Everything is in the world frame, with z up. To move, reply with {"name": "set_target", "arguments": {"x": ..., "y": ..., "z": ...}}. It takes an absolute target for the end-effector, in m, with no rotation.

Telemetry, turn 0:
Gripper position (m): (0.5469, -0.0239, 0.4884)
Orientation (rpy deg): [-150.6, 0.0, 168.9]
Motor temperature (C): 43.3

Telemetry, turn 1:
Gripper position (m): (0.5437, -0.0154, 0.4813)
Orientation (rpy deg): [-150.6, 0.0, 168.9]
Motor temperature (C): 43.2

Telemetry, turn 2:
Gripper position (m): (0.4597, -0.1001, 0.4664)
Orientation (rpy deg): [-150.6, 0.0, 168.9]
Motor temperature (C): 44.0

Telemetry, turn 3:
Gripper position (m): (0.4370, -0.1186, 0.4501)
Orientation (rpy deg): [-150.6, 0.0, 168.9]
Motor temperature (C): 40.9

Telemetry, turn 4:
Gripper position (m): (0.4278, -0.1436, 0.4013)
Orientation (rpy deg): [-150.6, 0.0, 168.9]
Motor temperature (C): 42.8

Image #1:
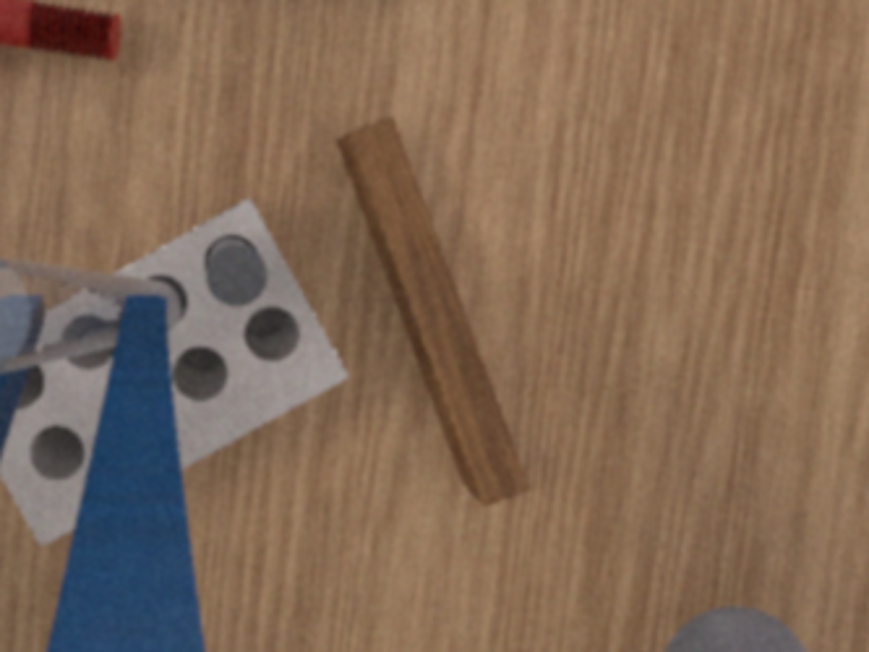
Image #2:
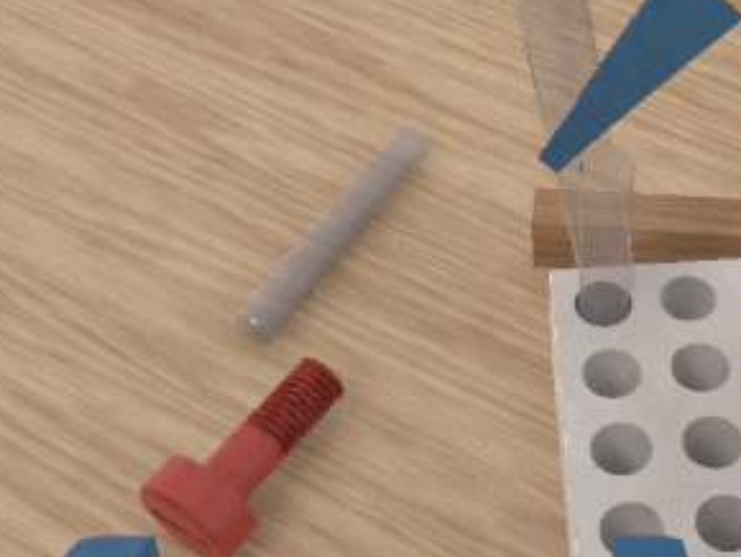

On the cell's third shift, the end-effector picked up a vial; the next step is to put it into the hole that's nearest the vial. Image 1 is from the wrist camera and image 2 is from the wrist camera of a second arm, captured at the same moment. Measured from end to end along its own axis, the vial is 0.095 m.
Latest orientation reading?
[-150.6, 0.0, 168.9]
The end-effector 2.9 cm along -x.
{"name": "set_target", "arguments": {"x": 0.3988, "y": -0.1436, "z": 0.4013}}
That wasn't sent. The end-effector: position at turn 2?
(0.4597, -0.1001, 0.4664)
